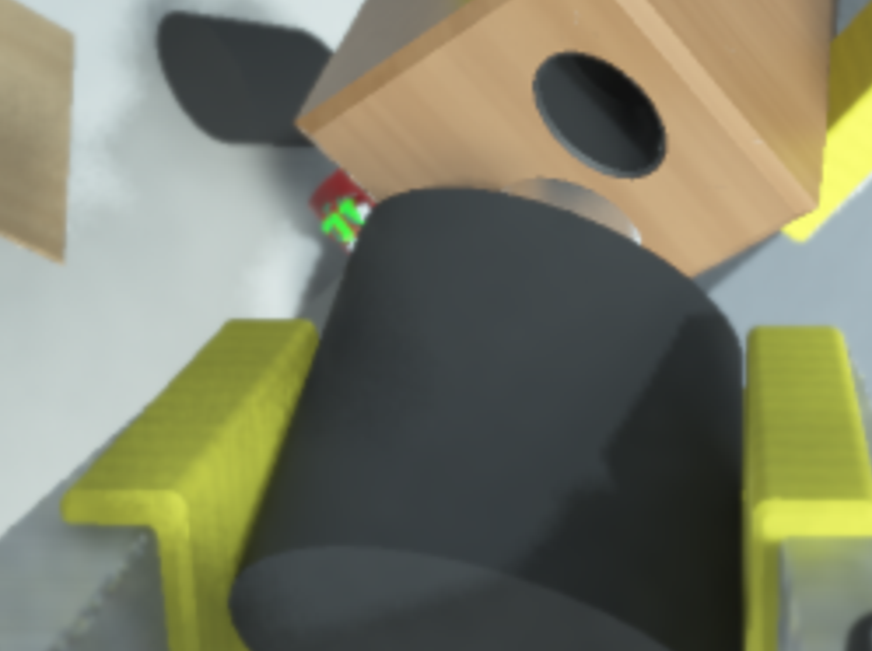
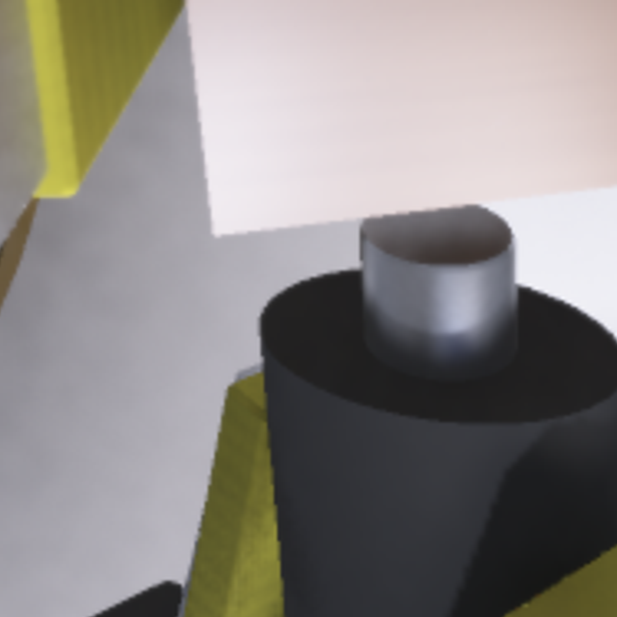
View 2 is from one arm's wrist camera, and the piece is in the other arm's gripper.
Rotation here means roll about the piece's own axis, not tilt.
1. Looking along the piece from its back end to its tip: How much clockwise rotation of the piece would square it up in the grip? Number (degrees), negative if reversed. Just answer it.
-28
